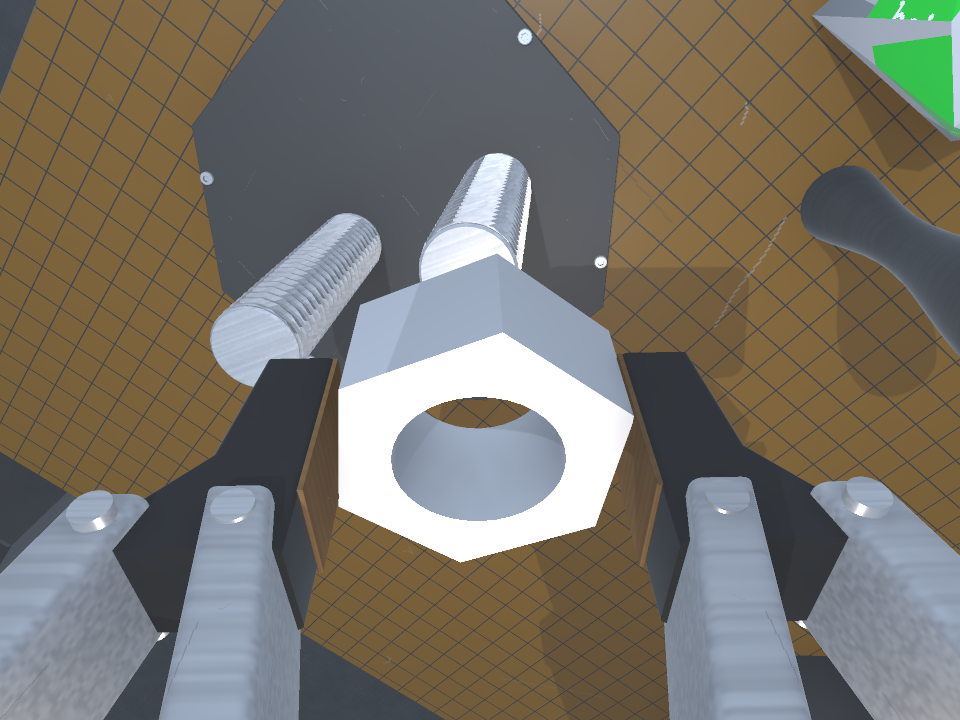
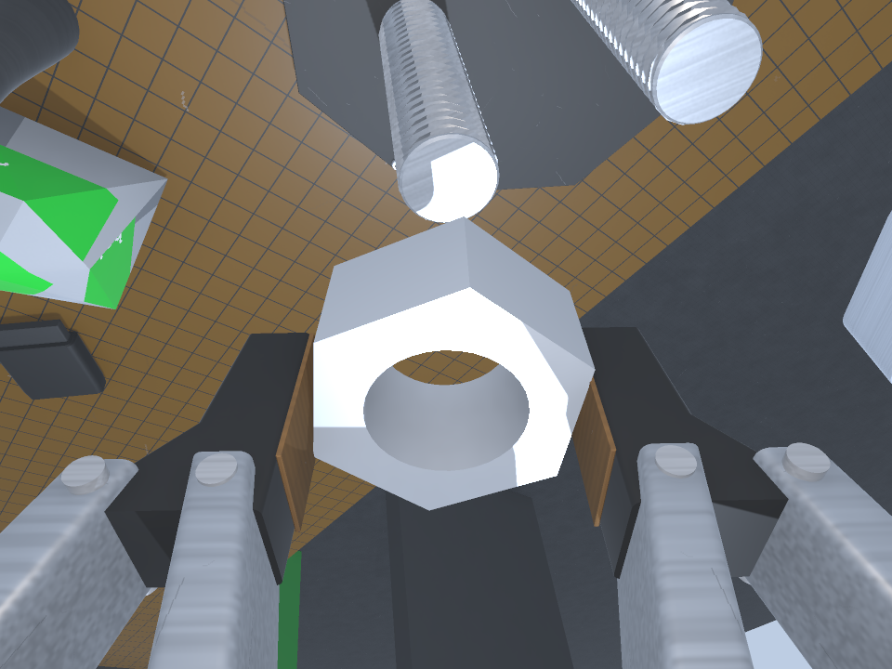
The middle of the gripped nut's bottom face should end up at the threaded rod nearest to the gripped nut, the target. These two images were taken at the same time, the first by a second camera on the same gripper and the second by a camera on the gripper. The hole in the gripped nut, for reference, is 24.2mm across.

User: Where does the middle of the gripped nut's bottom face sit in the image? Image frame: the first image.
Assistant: (477, 373)
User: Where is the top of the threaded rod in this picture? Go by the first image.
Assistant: (467, 273)
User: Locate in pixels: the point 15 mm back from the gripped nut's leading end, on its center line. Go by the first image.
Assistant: (478, 437)
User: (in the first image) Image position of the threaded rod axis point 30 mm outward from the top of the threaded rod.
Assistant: (449, 327)
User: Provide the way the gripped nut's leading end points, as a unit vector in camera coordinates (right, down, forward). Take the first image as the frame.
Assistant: [-0.01, -0.60, 0.80]
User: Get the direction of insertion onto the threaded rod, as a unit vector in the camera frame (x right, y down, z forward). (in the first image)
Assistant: [0.10, -0.46, 0.88]
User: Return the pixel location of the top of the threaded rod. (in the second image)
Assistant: (449, 182)
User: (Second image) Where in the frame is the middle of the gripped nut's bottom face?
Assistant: (444, 332)
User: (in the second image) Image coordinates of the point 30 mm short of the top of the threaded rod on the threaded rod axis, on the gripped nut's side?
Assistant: (469, 266)
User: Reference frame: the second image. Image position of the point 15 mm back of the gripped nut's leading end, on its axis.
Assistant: (446, 390)
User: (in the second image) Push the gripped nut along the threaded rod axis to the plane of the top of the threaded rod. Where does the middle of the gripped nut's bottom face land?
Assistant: (419, 184)
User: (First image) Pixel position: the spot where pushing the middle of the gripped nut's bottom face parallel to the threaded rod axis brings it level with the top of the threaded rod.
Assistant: (498, 275)
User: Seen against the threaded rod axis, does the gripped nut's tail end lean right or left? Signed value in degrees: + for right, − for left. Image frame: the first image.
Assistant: 9
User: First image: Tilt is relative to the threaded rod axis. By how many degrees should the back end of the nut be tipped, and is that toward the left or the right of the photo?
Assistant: 9°, toward the left.
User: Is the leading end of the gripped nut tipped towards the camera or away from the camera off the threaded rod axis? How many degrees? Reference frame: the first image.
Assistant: 8° towards
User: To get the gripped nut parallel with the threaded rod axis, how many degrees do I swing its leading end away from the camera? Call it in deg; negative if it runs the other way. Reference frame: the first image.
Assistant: 8
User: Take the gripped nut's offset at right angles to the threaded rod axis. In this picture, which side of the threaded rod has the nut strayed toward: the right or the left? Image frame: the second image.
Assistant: It has strayed toward the left.
